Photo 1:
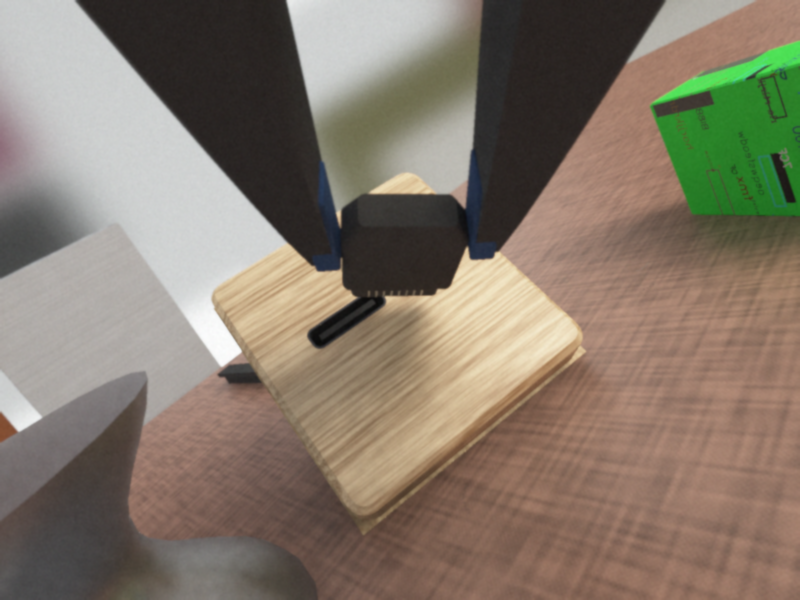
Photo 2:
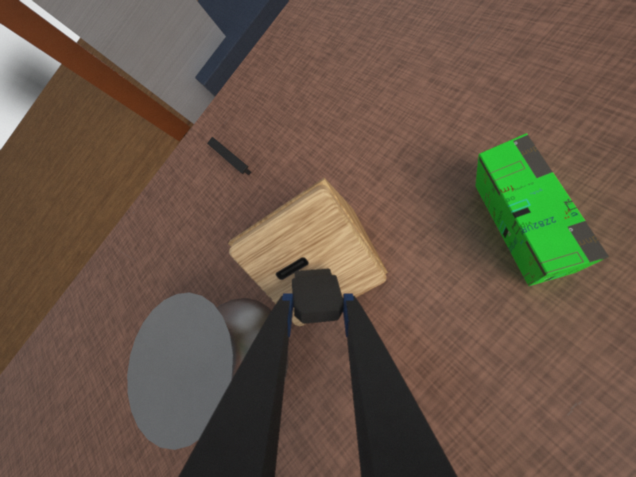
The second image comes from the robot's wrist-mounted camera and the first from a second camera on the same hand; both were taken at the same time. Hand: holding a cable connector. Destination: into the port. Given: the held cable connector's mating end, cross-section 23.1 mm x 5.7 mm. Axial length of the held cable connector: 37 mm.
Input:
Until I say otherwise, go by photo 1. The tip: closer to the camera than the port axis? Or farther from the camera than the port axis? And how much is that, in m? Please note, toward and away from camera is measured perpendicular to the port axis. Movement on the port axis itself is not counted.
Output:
farther, 0.0010 m
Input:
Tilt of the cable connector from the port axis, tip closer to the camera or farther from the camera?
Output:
farther
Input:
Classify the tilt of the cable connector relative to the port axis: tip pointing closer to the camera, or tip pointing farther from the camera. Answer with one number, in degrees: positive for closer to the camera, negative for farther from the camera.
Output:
-7
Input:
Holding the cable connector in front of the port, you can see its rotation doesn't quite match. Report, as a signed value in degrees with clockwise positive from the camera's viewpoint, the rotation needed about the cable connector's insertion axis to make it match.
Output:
-34 degrees
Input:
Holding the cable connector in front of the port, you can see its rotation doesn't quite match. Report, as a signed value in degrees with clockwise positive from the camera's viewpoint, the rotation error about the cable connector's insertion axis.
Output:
+34 degrees
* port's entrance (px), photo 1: (347, 317)
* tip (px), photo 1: (394, 287)
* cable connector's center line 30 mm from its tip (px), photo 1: (404, 228)
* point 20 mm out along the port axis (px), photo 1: (336, 281)
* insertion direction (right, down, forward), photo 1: [0.06, 0.50, 0.87]
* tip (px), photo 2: (312, 272)
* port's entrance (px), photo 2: (292, 268)
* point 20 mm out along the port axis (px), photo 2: (289, 286)
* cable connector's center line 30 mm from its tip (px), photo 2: (318, 306)
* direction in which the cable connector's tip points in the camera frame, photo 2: [-0.13, -0.53, 0.84]
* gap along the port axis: 0.0098 m
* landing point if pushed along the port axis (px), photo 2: (312, 264)
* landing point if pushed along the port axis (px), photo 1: (396, 304)
